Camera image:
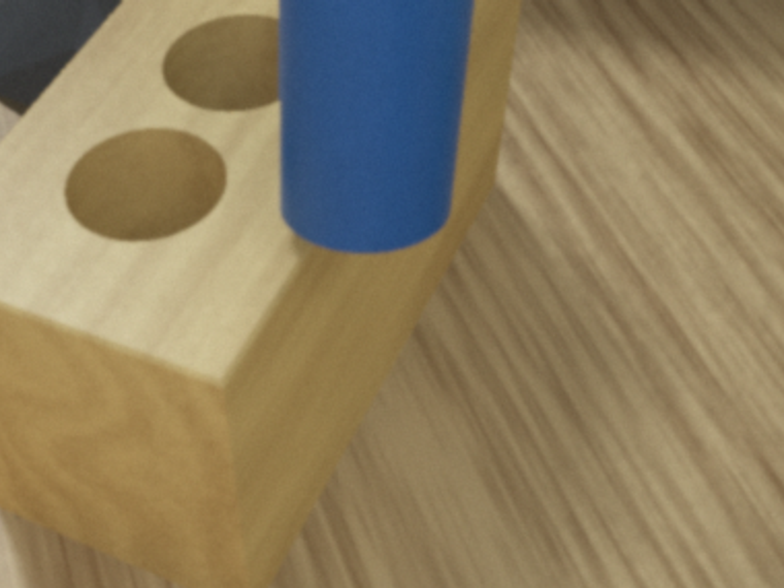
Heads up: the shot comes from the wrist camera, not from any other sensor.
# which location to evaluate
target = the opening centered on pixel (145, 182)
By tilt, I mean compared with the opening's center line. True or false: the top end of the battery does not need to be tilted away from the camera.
True

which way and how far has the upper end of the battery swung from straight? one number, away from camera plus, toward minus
+11.1°

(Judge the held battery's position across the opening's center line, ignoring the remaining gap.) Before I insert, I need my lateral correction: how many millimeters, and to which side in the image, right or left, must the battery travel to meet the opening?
18.8 mm, left

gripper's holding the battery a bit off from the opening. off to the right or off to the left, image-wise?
to the right

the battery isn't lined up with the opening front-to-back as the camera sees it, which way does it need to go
back, away from the camera

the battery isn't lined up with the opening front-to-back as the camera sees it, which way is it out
forward, toward the camera

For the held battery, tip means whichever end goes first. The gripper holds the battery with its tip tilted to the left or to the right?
The tip is tilted to the left.
